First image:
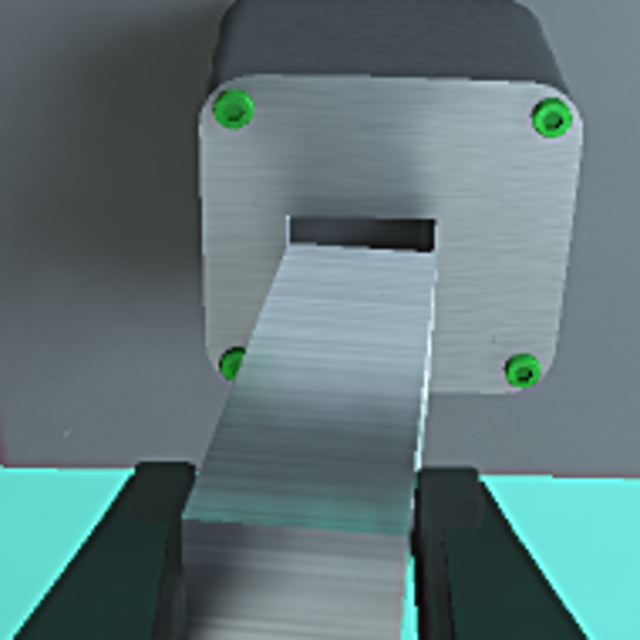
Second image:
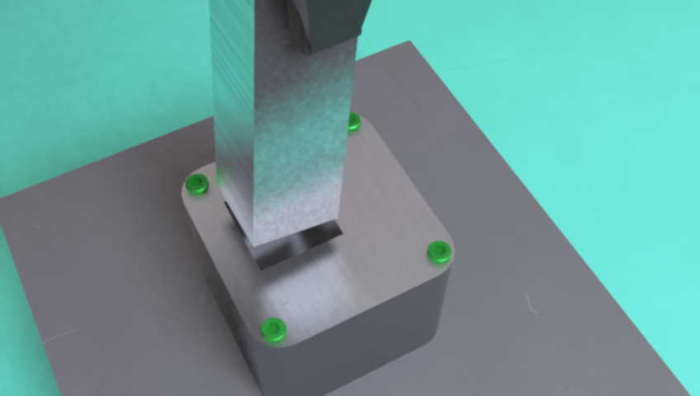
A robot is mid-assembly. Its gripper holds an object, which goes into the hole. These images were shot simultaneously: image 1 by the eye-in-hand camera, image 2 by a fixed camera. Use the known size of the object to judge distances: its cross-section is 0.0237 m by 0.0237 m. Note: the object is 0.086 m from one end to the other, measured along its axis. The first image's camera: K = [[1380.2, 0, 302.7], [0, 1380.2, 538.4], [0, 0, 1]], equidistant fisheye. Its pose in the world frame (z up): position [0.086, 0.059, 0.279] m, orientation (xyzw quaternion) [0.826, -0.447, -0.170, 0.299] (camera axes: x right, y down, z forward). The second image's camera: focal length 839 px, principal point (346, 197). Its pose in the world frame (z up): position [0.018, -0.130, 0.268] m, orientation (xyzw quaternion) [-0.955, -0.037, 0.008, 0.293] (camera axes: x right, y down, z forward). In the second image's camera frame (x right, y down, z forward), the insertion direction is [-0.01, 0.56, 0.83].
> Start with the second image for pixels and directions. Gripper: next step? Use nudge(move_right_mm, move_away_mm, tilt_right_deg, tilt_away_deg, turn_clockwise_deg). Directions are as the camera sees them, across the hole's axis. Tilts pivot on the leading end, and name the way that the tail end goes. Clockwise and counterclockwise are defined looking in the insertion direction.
nudge(1.2, 0.4, -6, -9, 0)
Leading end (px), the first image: (359, 316)
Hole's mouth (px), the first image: (358, 282)
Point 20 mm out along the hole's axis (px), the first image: (361, 345)
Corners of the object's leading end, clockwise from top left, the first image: (288, 243), (437, 253), (428, 387), (286, 377)
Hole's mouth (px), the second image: (282, 217)
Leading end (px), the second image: (276, 200)
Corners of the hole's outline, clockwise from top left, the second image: (223, 202), (303, 168), (343, 233), (260, 271)
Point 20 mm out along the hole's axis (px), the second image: (278, 174)
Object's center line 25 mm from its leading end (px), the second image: (278, 129)
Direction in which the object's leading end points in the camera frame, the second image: [-0.08, 0.69, 0.72]
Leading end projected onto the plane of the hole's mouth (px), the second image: (278, 219)
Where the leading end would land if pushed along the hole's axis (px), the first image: (358, 288)
